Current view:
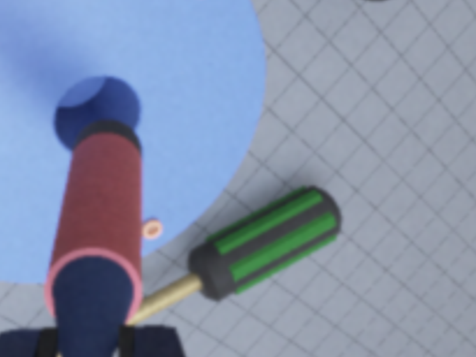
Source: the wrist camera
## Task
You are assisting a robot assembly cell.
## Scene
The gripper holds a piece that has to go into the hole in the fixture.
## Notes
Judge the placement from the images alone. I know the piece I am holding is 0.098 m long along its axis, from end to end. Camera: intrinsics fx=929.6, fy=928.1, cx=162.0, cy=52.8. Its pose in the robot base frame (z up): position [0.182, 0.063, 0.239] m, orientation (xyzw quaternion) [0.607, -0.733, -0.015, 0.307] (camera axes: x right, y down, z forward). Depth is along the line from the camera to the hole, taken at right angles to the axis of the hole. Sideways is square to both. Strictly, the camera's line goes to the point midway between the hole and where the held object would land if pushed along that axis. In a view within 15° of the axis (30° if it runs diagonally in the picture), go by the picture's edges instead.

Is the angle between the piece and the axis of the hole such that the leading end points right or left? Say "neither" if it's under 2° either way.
right
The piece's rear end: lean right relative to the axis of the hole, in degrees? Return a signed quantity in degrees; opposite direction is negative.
-13
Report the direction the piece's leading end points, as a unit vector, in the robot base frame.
[-0.21, -0.39, -0.90]
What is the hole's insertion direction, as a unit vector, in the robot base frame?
[-0.03, -0.10, -0.99]
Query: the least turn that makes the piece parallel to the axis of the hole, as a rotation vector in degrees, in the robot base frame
[18, -11, 1]
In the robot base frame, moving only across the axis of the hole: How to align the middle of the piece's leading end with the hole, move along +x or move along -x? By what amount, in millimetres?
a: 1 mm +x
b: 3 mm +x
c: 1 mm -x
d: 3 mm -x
a
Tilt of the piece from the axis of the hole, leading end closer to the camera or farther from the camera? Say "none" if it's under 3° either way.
farther
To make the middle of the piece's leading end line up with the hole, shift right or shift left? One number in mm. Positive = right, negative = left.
2
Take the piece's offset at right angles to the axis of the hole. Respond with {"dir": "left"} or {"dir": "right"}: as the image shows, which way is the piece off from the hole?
{"dir": "left"}
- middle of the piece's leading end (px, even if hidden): [107, 150]
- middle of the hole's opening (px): [98, 117]
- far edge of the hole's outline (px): [117, 149]
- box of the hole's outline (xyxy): [54, 76, 140, 156]
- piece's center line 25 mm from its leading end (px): [103, 196]
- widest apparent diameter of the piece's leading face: 61 px
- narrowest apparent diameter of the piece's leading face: 57 px
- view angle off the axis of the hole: 32°
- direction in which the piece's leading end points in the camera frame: [-0.02, -0.27, 0.96]
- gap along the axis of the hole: 13 mm
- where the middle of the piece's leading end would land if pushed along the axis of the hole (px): [92, 124]
